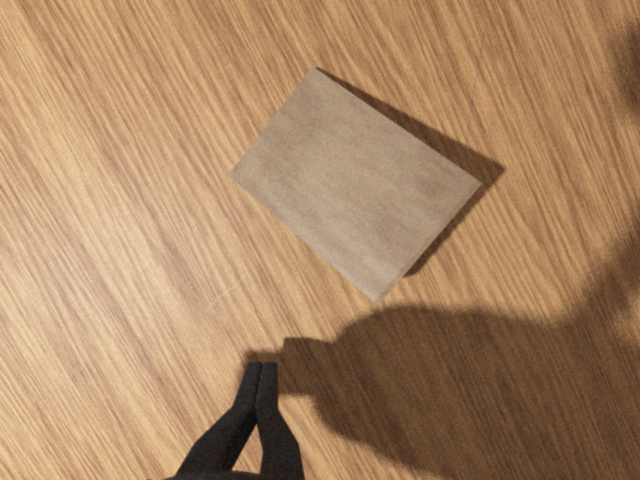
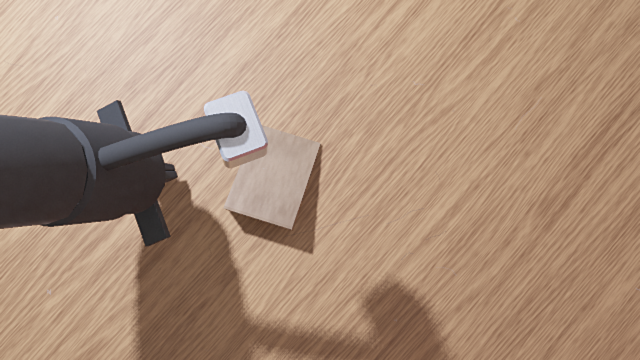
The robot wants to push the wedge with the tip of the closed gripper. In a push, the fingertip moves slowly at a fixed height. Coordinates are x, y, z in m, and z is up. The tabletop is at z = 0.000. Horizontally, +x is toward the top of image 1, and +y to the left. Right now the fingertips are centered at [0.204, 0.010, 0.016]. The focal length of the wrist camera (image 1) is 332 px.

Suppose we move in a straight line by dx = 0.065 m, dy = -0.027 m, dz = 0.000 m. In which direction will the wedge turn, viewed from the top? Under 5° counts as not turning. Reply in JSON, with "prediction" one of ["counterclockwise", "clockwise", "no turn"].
{"prediction": "clockwise"}

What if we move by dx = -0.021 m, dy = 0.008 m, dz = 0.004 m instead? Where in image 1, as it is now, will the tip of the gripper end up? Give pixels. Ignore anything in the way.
[242, 428]

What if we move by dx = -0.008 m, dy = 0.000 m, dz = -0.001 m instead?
[264, 392]

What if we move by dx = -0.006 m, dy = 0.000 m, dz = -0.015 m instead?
[269, 368]

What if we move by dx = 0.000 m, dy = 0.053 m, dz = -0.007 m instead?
[137, 365]
